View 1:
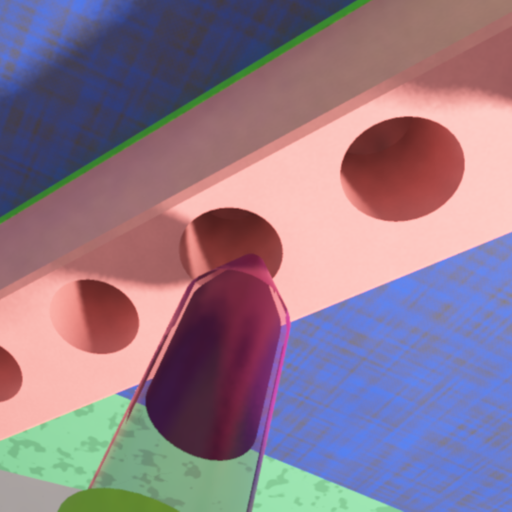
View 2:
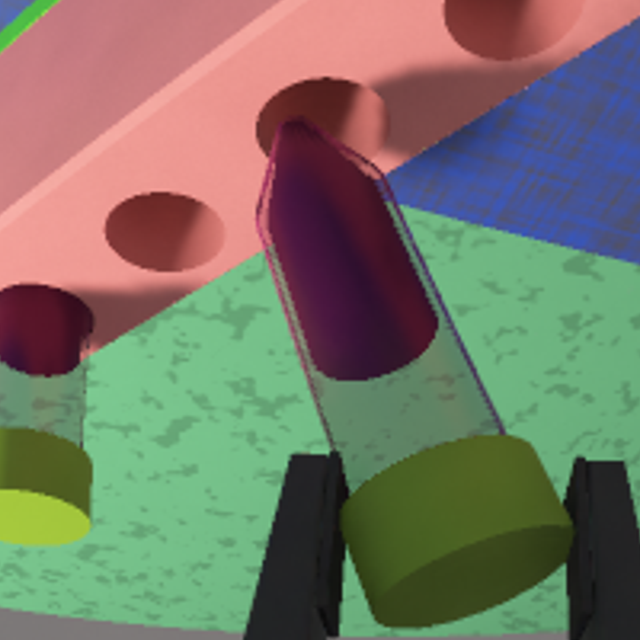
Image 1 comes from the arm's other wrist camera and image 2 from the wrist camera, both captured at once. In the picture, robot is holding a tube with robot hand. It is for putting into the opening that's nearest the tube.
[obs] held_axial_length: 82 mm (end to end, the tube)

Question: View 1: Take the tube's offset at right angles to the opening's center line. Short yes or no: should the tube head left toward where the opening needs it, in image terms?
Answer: Yes
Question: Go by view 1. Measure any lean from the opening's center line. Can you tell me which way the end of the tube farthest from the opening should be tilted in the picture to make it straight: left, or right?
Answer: Right
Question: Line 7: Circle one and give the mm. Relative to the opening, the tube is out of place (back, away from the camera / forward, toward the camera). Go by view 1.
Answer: Back, away from the camera, 2.3 mm
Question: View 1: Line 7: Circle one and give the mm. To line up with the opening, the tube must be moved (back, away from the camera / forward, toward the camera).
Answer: Forward, toward the camera, 2.3 mm
